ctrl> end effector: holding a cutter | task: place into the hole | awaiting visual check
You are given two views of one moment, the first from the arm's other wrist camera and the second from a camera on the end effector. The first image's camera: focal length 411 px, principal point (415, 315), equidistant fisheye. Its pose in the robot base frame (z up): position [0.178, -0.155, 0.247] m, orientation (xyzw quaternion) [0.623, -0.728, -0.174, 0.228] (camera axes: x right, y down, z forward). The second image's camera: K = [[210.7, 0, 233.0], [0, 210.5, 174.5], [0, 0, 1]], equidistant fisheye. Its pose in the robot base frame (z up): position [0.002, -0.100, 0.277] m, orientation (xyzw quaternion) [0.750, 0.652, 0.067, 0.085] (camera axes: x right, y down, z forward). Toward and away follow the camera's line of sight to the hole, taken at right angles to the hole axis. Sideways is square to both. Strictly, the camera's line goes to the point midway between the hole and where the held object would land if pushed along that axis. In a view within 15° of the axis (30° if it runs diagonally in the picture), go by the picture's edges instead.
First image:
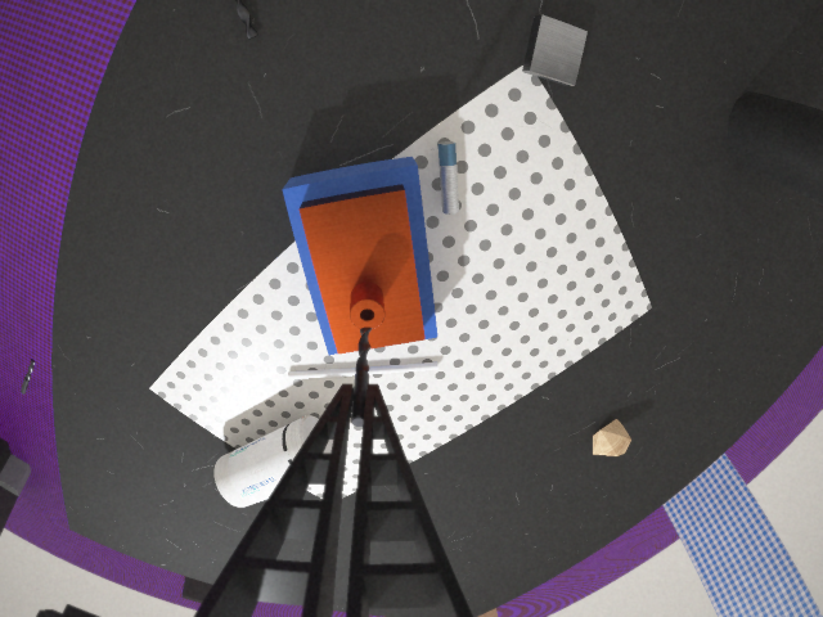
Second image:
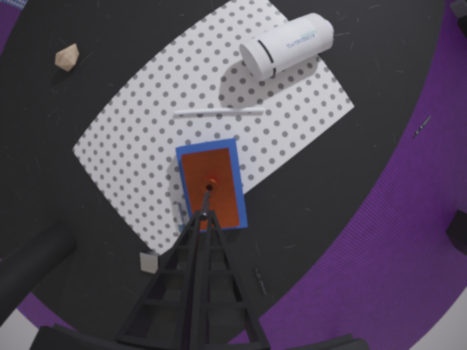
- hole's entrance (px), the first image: (367, 315)
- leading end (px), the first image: (366, 329)
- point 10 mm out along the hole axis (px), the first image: (367, 325)
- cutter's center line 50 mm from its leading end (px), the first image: (360, 398)
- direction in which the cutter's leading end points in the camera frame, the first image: [-0.05, -0.54, 0.84]
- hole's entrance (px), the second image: (209, 188)
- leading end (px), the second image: (208, 192)
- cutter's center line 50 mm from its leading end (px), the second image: (204, 210)
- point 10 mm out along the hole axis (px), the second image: (208, 190)
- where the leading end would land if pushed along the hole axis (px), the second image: (210, 188)
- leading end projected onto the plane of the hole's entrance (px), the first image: (365, 314)
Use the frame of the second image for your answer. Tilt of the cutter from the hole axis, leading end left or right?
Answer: left
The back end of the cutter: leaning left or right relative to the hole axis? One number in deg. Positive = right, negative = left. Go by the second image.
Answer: 3
